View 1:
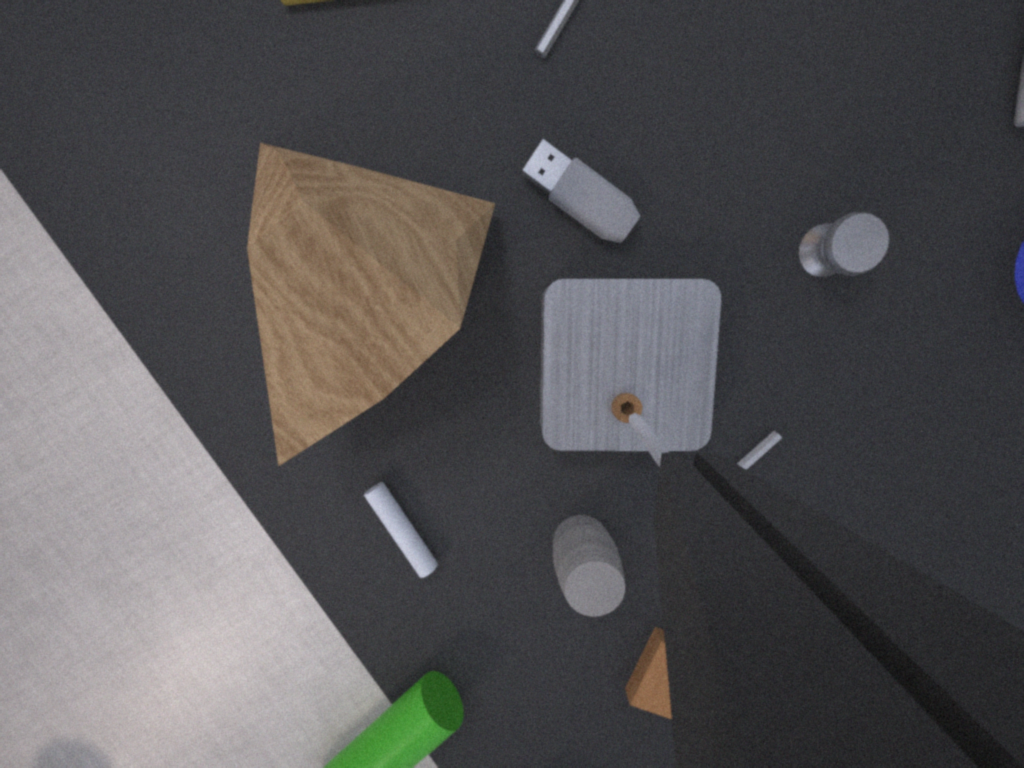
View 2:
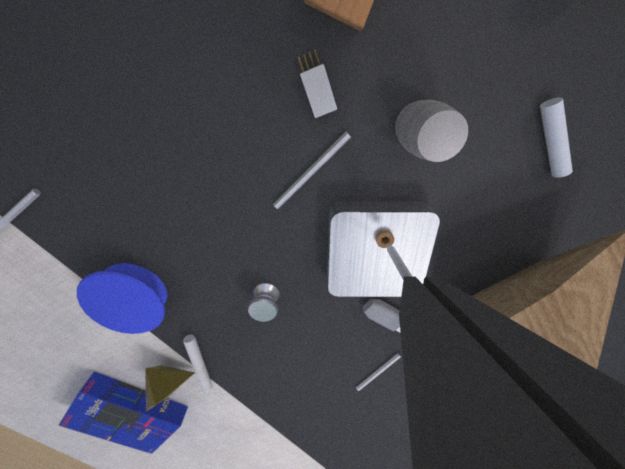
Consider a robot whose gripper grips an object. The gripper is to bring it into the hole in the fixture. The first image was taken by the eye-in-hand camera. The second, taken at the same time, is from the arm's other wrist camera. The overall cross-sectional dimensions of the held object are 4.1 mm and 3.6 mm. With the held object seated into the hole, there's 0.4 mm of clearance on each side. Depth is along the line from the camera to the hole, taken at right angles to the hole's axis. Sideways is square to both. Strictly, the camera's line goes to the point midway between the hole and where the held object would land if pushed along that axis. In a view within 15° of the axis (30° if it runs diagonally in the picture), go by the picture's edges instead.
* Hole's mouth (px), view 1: (627, 408)
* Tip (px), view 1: (634, 418)
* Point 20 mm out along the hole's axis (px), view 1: (644, 422)
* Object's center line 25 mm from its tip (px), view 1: (659, 453)
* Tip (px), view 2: (390, 248)
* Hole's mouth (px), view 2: (385, 240)
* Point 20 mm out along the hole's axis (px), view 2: (394, 261)
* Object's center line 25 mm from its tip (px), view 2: (404, 272)
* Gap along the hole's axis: 9.8 mm
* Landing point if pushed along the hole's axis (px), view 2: (386, 238)
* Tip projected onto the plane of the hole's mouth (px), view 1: (627, 412)
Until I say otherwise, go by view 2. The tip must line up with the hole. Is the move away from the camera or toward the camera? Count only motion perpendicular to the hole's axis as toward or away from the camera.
Away
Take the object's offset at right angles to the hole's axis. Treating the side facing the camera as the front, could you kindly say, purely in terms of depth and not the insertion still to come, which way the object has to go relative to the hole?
Toward the back
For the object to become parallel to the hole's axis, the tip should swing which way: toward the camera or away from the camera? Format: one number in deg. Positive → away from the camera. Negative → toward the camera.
-7.7
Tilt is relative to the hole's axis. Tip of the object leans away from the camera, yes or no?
Yes
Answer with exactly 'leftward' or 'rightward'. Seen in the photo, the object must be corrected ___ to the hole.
leftward
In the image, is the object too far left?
No
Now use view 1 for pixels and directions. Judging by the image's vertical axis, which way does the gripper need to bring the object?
Up
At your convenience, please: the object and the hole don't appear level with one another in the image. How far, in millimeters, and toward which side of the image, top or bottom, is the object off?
Toward the bottom, 1.2 mm
